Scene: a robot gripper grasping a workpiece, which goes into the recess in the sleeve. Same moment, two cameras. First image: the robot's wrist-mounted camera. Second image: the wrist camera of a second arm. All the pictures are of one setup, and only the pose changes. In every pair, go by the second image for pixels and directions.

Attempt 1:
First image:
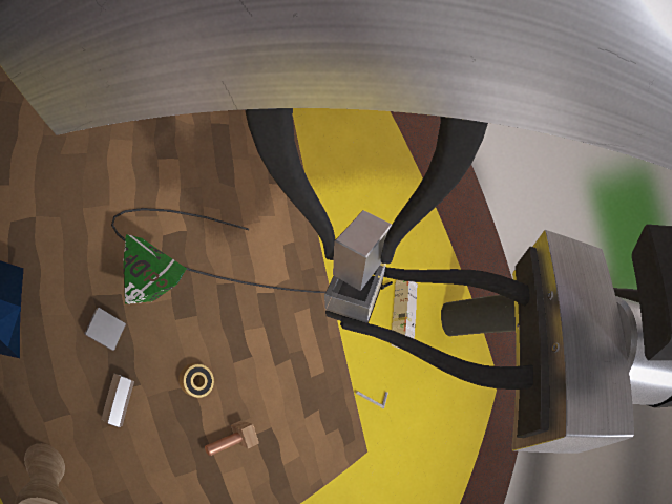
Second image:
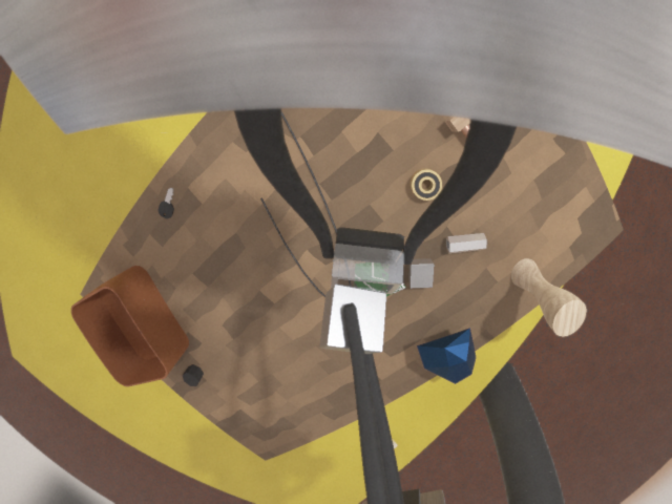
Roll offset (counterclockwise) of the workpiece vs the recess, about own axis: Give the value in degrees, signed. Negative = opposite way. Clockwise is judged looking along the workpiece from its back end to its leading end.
-13
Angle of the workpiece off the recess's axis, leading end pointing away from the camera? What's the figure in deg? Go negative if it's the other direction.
3
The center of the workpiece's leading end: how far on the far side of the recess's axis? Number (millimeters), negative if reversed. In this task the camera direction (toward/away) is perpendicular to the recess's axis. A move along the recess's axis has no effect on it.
-0.3
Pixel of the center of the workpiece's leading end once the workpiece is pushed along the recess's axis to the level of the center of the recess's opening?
(355,285)
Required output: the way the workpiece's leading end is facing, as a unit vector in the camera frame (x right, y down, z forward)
[0.11, -0.92, 0.37]

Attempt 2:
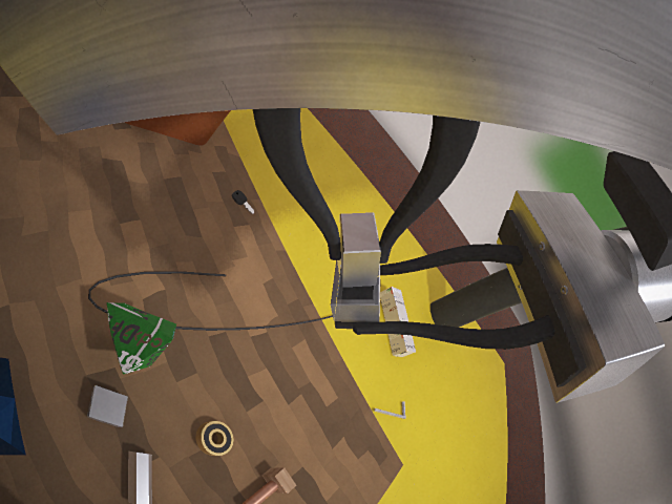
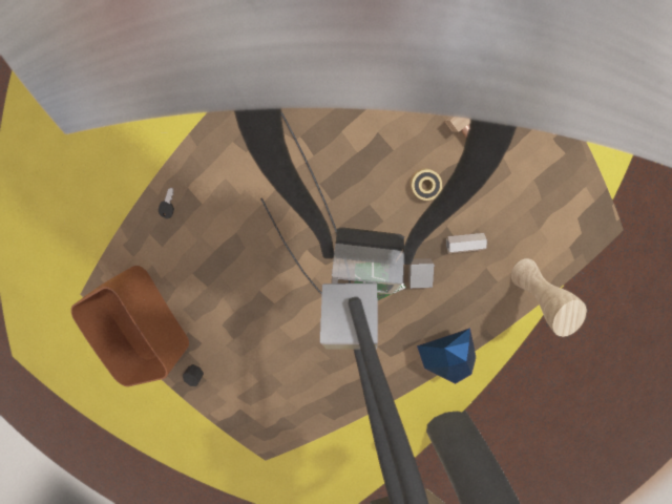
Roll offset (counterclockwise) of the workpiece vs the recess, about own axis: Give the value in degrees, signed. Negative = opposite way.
8
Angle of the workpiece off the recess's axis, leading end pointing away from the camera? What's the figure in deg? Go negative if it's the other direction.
6
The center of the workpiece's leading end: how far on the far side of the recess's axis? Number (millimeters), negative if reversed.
-0.7
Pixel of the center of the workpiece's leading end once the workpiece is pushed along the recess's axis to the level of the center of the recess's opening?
(351,284)
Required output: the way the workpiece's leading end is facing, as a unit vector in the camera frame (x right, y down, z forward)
[0.03, -0.91, 0.42]

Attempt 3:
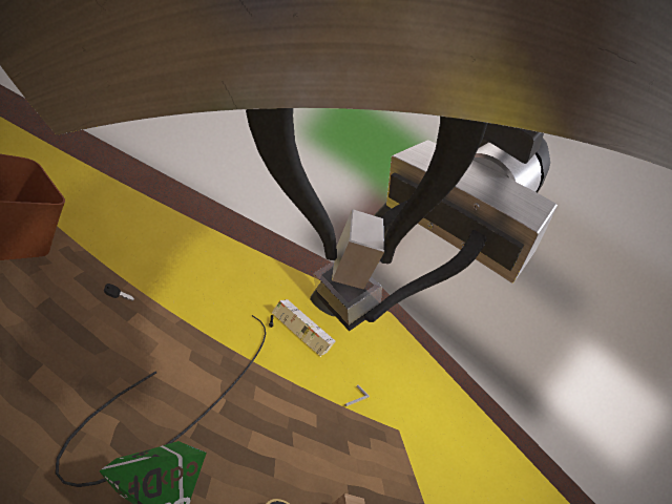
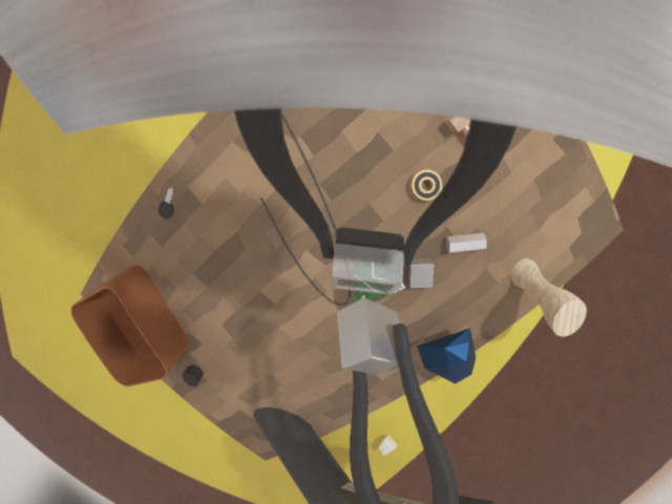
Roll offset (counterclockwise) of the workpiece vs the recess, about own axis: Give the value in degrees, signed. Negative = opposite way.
-42
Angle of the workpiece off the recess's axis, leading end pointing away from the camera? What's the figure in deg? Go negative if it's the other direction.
18
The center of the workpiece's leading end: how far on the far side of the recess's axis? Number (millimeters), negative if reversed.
0.3
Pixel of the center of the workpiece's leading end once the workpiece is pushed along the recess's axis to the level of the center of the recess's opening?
(369,287)
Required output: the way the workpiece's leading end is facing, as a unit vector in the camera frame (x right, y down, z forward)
[-0.08, -0.80, 0.60]

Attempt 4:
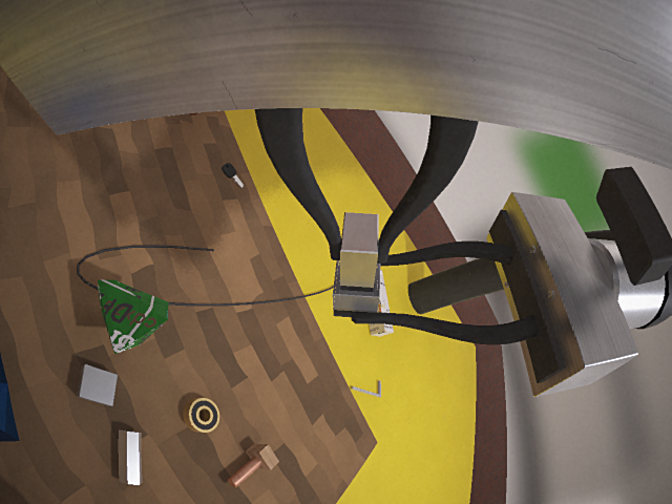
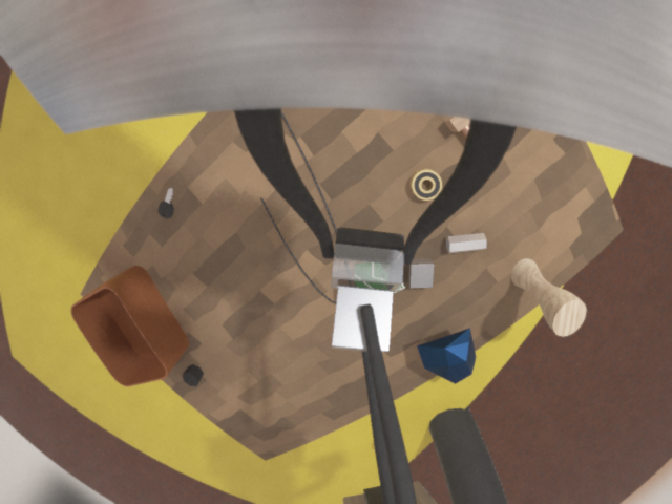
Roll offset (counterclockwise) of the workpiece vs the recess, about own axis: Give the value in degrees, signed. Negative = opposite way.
0
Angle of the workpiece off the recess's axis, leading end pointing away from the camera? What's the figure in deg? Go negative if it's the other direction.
0
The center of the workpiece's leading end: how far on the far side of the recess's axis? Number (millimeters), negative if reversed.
0.0
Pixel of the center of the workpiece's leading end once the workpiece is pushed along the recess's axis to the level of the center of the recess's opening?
(364,286)
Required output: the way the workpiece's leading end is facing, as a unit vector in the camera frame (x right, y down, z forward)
[0.11, -0.94, 0.32]
